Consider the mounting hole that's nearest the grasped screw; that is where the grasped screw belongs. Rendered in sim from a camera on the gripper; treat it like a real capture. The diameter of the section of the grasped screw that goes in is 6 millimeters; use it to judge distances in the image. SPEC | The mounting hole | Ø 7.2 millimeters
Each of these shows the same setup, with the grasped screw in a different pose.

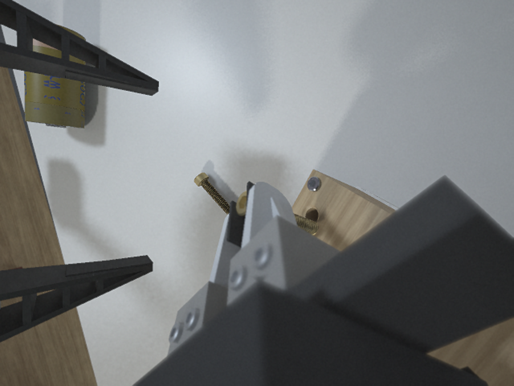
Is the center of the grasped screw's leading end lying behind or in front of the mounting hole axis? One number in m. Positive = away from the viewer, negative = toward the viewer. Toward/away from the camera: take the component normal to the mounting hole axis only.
-0.0053

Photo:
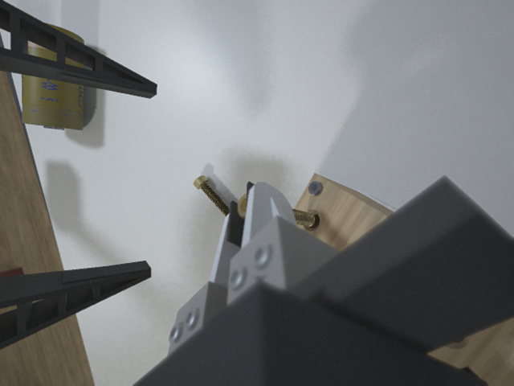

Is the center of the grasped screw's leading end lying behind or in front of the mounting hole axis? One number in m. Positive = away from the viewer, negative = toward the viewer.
0.0000
